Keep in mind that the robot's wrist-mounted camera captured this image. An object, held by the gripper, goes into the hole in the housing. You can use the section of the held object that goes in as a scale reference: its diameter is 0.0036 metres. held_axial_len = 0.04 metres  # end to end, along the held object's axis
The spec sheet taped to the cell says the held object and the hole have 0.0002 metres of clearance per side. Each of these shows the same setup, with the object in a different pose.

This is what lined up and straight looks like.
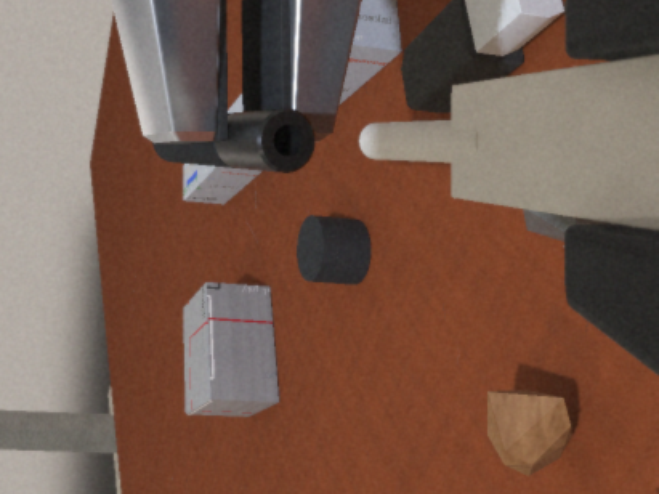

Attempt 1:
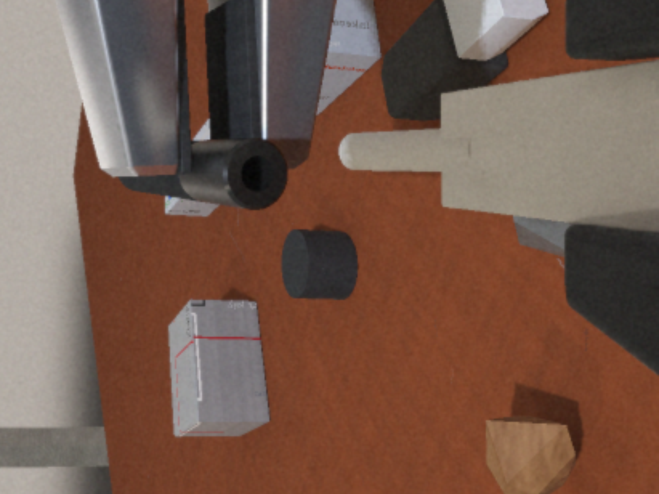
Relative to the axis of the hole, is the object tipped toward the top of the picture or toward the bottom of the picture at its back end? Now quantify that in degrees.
up, 0.5°
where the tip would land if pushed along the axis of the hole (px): (298, 151)

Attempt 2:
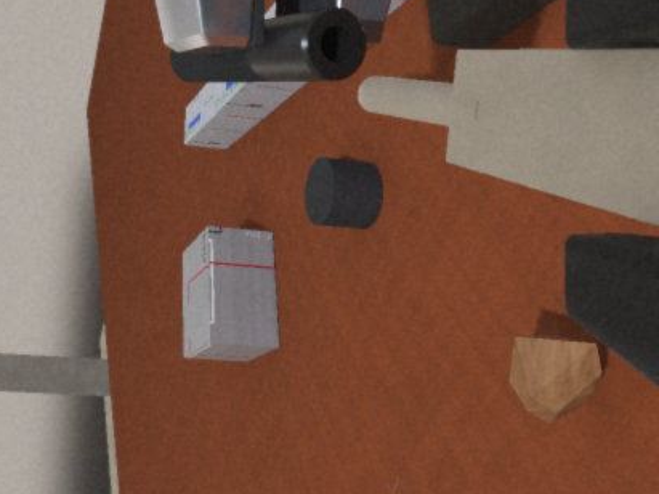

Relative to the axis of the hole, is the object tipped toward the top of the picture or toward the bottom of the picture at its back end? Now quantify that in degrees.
down, 4.2°
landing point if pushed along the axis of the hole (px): (335, 93)

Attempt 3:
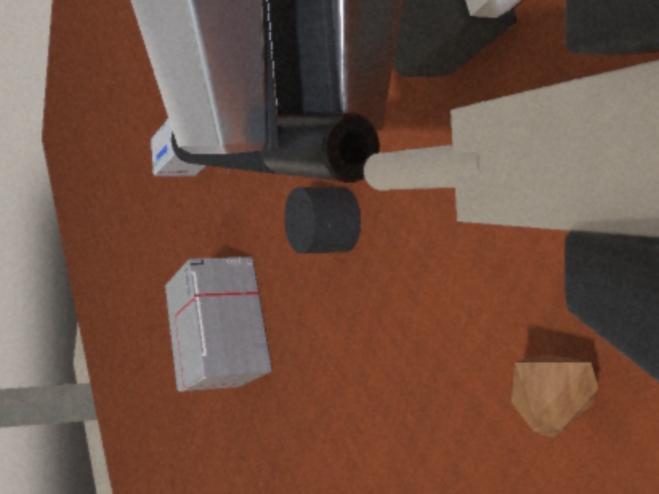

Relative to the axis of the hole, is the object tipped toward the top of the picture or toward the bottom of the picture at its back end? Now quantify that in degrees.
up, 5.7°
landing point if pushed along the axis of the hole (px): (323, 166)

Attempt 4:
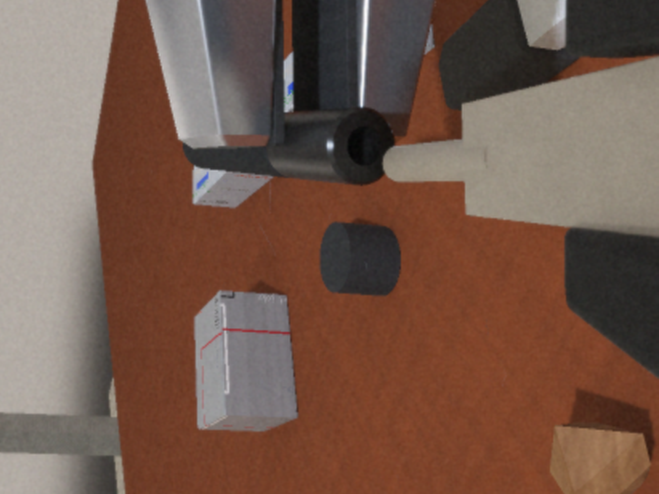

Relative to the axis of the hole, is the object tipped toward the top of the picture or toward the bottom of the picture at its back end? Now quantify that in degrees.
up, 3.5°
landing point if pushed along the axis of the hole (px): (389, 163)

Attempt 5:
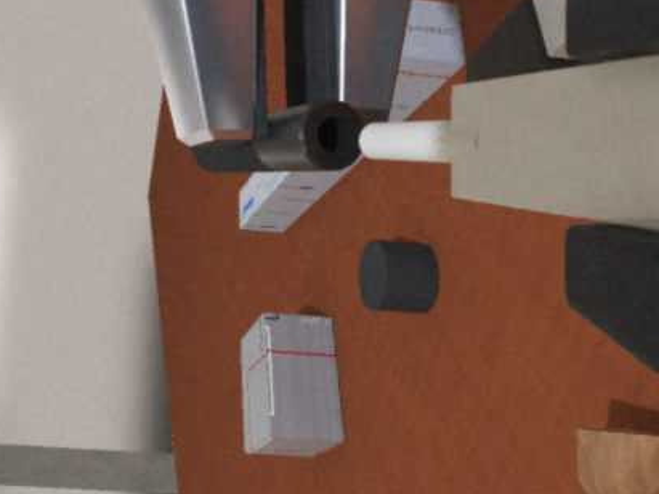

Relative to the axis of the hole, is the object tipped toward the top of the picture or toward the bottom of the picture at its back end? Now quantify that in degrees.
down, 3.3°
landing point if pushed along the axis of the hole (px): (336, 144)

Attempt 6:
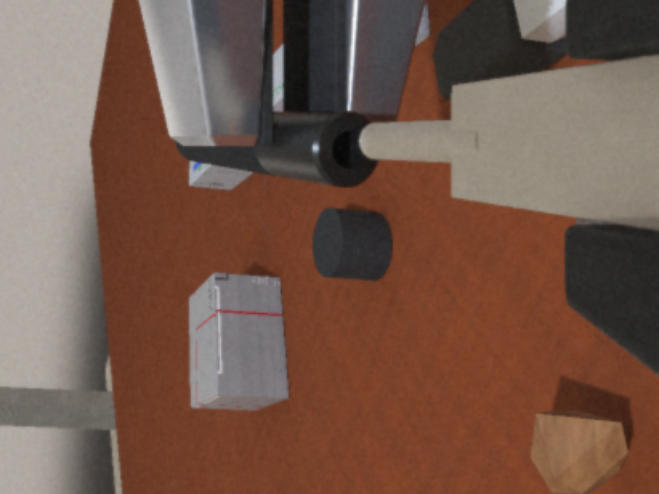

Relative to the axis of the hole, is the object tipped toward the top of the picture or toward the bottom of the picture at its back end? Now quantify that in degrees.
up, 1.9°
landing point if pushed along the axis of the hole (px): (357, 140)

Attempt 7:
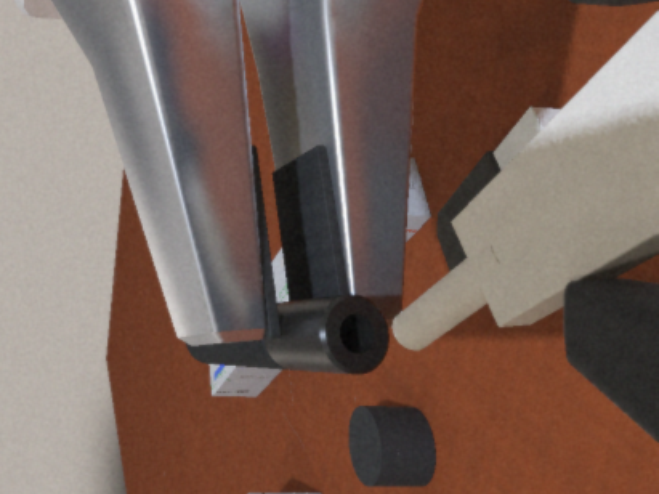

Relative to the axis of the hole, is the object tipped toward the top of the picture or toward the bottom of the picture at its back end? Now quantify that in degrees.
up, 20.7°
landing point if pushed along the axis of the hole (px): (368, 333)
